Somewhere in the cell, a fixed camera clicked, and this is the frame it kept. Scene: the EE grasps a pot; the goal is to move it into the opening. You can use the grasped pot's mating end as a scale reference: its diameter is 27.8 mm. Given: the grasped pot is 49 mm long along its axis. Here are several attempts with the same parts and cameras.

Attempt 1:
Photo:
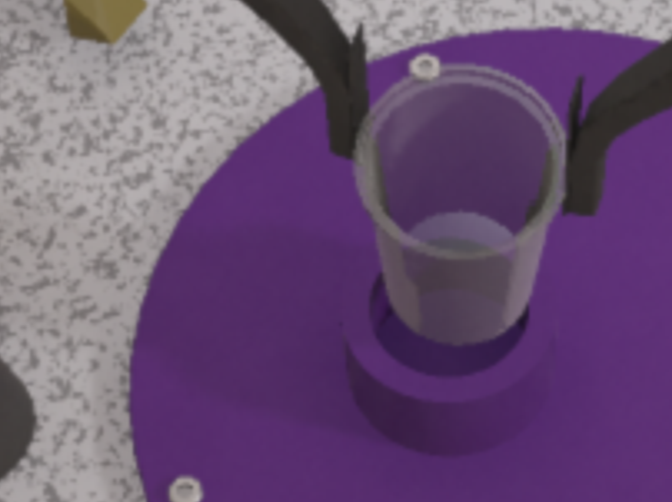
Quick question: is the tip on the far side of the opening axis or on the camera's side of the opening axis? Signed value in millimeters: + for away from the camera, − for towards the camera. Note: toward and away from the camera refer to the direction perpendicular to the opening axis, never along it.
-0.3

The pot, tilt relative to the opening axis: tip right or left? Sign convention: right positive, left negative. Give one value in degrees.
-1

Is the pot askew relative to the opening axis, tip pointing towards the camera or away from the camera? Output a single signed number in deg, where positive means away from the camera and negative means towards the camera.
8

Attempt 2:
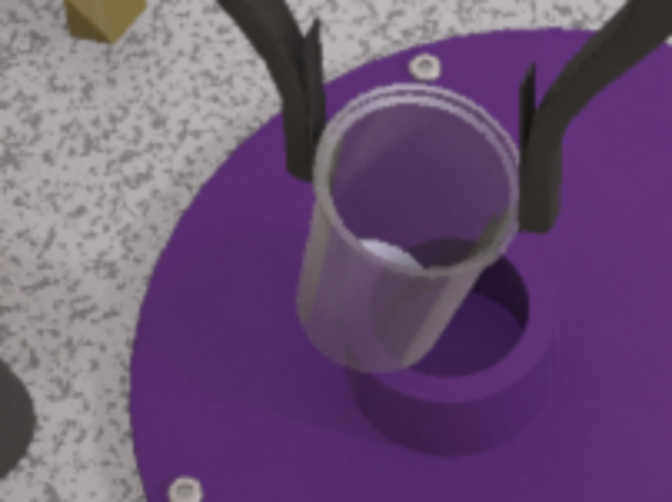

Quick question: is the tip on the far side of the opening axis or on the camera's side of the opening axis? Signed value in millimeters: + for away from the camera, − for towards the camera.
-6.6

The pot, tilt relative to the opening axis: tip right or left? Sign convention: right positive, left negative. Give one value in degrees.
-13

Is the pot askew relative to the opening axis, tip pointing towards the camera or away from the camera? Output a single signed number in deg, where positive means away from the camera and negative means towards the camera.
5

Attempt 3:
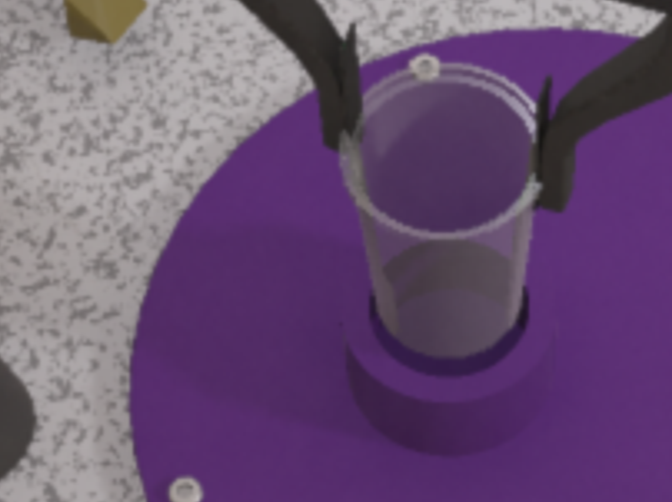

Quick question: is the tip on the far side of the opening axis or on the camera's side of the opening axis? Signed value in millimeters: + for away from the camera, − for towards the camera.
0.0

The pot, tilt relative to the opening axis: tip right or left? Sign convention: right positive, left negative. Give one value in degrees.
0

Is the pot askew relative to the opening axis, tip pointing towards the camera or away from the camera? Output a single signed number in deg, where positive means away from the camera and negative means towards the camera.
0

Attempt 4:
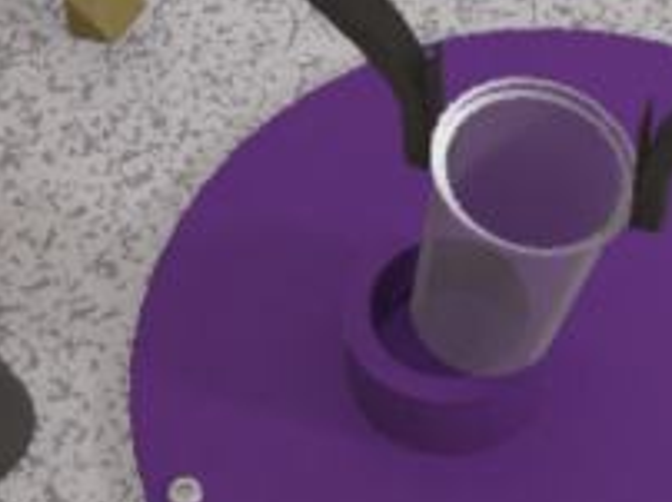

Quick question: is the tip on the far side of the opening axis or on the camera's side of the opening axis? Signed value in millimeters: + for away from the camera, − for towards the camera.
-5.0

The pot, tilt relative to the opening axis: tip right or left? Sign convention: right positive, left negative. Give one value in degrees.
-11

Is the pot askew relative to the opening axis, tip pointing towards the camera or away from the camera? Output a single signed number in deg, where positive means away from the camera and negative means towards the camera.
-1

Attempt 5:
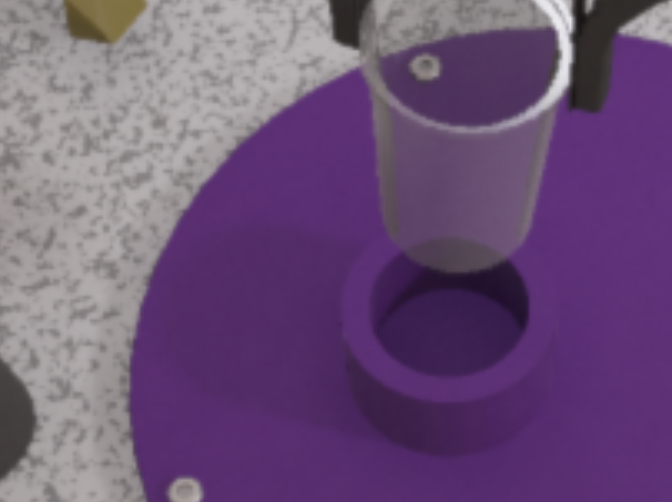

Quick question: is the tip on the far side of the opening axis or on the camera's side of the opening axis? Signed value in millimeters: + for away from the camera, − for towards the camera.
5.7

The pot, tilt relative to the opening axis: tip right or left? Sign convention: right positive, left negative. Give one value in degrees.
-3

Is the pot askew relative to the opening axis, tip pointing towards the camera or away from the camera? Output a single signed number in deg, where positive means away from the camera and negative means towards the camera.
-1

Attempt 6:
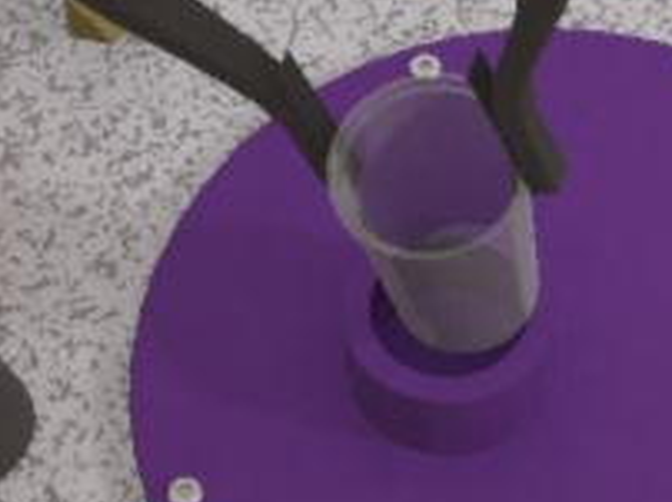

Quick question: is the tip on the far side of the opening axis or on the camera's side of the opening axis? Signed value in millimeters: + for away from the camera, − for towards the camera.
2.4

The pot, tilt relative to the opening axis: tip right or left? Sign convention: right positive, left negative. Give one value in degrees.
7

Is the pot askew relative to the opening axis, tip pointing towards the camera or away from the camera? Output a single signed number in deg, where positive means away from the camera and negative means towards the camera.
5

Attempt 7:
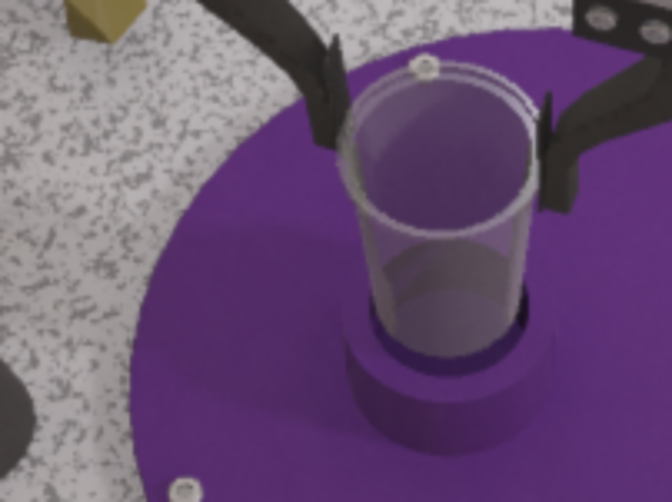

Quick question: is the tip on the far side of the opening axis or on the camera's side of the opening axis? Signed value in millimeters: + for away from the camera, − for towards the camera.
0.0

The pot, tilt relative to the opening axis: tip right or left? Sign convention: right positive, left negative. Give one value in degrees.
0

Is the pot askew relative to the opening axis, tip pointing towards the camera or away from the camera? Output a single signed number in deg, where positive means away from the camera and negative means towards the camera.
0
